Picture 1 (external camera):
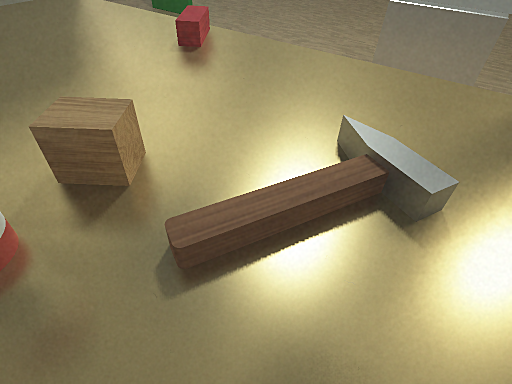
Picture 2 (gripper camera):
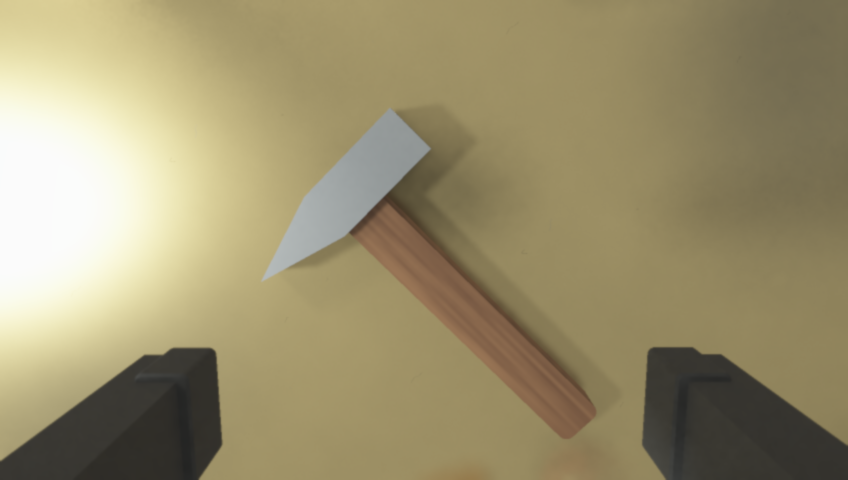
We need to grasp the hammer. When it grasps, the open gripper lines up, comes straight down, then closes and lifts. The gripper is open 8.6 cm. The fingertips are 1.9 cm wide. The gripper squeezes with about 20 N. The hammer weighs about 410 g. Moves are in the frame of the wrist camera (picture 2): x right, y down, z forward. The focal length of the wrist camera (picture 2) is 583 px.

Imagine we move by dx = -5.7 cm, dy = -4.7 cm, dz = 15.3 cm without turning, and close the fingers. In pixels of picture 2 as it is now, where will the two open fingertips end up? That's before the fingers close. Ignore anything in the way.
(212, 208) and (396, 207)

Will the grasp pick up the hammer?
No

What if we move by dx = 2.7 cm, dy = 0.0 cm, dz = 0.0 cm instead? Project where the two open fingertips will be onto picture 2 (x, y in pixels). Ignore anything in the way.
(353, 398) and (778, 398)
